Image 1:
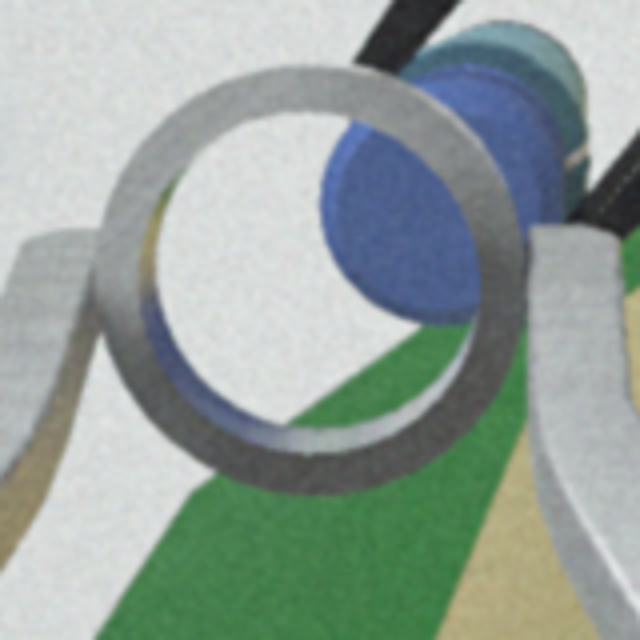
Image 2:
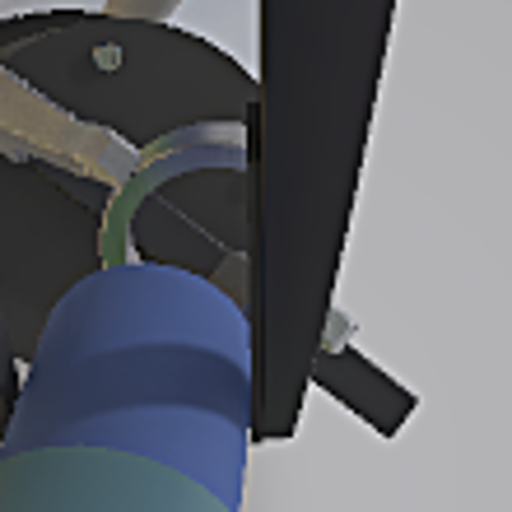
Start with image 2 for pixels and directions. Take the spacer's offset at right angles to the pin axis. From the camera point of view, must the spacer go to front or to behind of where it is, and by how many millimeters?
To front, 2.8 mm
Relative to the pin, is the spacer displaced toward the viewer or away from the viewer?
Away from the viewer
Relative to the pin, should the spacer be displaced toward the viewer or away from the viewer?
Toward the viewer
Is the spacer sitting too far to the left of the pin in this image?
No
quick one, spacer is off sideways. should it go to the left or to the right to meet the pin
to the left
